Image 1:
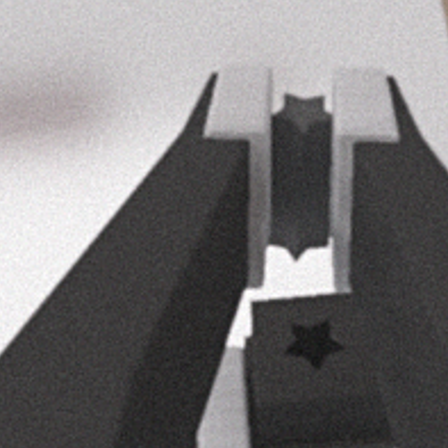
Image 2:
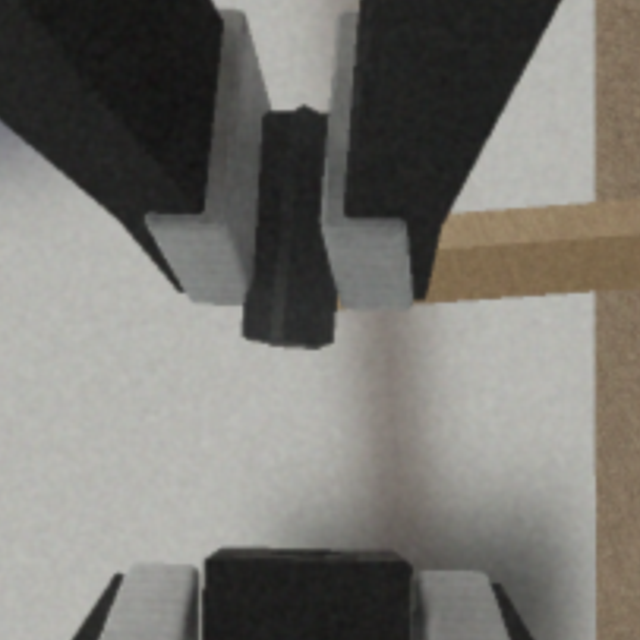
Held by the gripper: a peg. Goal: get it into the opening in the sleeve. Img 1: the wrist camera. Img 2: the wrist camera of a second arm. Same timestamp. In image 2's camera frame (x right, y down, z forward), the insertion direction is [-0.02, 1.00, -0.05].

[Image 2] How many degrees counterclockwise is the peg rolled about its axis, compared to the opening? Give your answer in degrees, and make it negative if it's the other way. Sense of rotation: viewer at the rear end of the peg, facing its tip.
-7

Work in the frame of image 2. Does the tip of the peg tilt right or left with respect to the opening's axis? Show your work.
Tip at (288, 345)
20 mm back along its center line: (303, 174)
If it were straight, that would be at (293, 173)
The difference has a component of 10.7 px right
At about 8.6 px/mm, that's 10.7 / 8.6 = 1.2 mm
Its rear end leans asin(1.2 / 20) = 3° that way, so its tip points left
Answer: left

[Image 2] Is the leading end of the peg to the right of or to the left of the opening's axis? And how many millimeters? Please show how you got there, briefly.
Tip at (288, 345), opening at (308, 553)
Gap along the axis ≈ 23.9 mm
Pushed straight in, it lands at (283, 552)
Its miss has a component of 24.5 px left
Scale that way ≈ 8.73 px/mm
Offset = 24.5 / 8.73 = 2.8 mm
Answer: left, 2.8 mm

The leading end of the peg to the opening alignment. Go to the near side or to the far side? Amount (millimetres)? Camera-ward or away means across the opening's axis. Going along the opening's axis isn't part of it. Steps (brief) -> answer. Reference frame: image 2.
Image 2: tip at (288, 345), opening at (308, 553)
Image 1: tip at (296, 241), opening at (313, 341)
Let g be the gap along the axis, d the offset away from image 2's camera, and s the offset to the right in image 2
s ≈ -2.8 mm
In image 2 it looks 23.9 mm out along the axis: 1.0 g + 0.05 d = 23.9
In image 1 it looks 15.4 mm out along the axis: 0.65 g + 0.75 d + 0.09 s = 15.4
Solving: g = 23.9 mm, d = 0.2 mm
Answer: near side, 0.2 mm

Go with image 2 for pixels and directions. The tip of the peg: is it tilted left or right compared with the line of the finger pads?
left

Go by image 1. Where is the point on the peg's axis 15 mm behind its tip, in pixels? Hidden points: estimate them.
(300, 169)

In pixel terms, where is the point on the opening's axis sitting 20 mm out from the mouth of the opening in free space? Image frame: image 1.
(313, 257)

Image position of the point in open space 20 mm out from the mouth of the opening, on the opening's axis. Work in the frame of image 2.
(312, 379)

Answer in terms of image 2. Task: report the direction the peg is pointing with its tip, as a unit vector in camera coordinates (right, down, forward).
[-0.09, 0.99, -0.05]

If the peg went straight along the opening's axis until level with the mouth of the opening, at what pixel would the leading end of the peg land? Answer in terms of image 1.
(298, 343)
